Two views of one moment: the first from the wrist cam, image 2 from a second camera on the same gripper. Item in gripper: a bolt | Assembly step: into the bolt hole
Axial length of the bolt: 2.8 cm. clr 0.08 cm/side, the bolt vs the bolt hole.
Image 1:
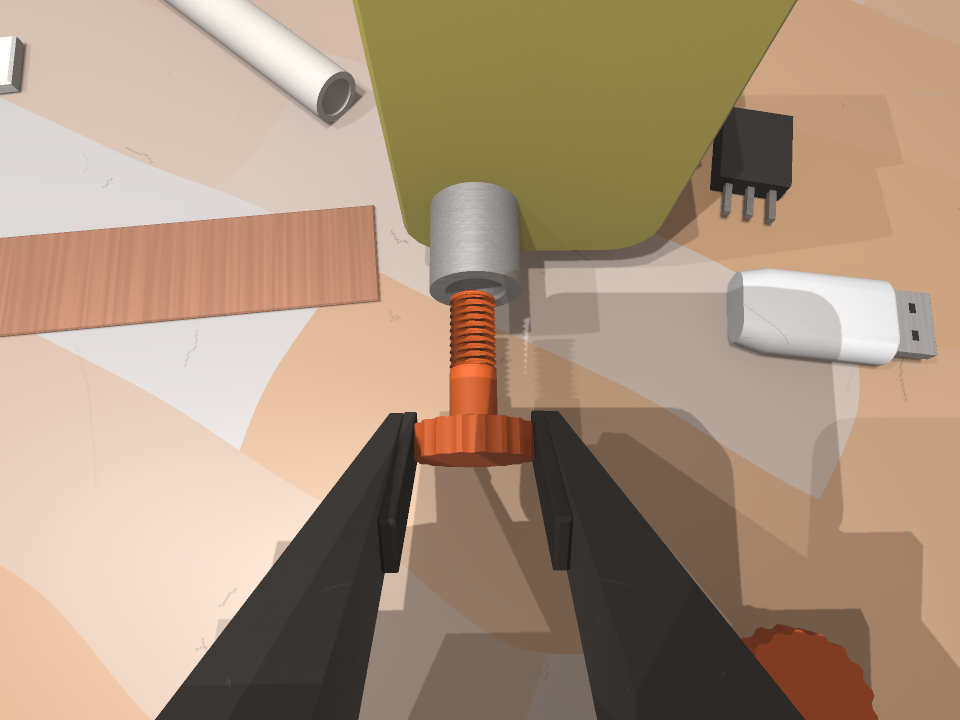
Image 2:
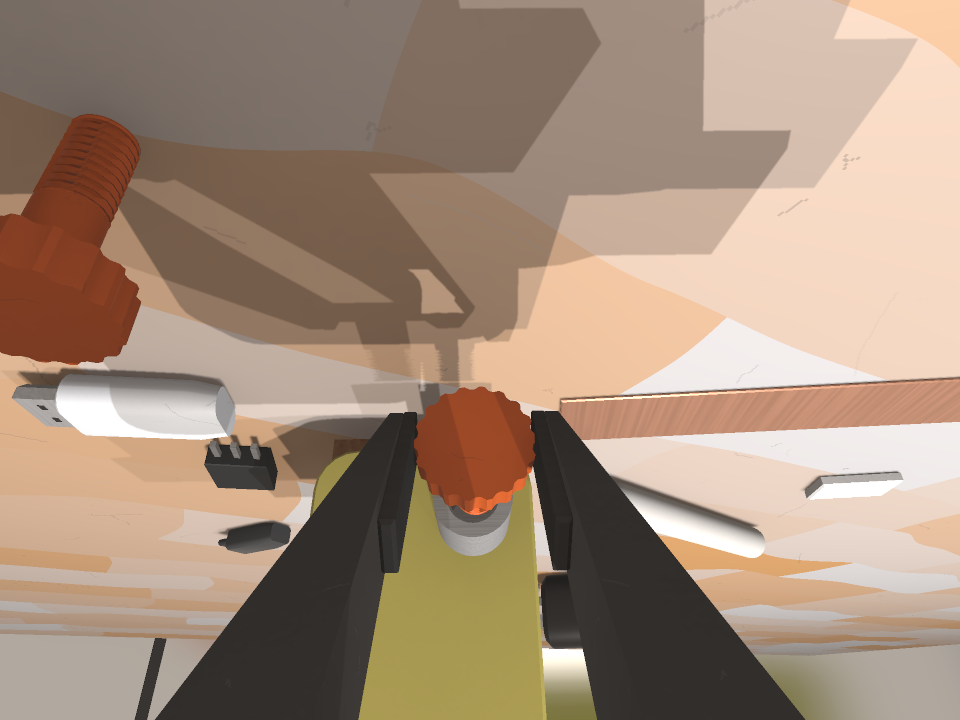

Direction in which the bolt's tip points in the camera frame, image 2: [0.00, 0.52, 0.86]
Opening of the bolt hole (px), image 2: [472, 496]
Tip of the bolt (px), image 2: [475, 495]
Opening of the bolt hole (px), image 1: [475, 291]
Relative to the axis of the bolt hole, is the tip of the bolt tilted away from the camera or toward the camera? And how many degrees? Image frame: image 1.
0°
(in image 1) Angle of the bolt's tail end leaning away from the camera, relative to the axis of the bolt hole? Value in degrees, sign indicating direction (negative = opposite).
0
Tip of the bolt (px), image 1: [472, 298]
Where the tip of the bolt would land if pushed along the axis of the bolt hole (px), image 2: [475, 498]
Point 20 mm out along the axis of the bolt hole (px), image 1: [476, 403]
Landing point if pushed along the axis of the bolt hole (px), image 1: [472, 290]
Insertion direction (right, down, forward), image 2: [-0.01, 0.52, 0.86]
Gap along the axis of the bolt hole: 1.6 mm
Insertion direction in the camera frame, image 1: [-0.01, -0.95, 0.30]
